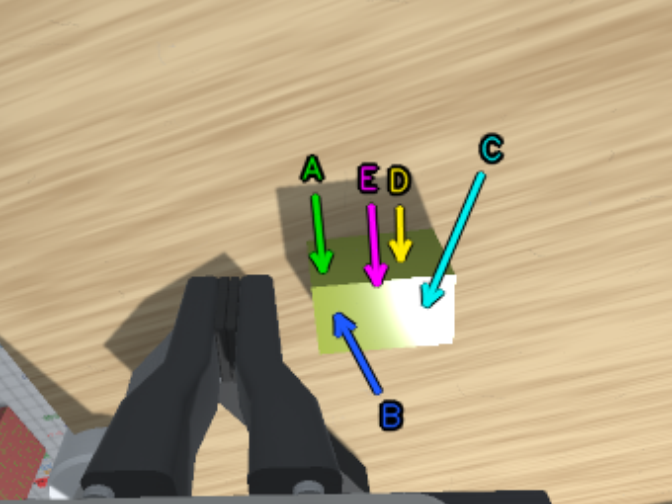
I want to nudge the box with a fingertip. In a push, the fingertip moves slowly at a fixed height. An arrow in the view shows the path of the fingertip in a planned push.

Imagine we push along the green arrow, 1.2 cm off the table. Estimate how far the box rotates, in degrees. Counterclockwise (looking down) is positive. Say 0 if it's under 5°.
26
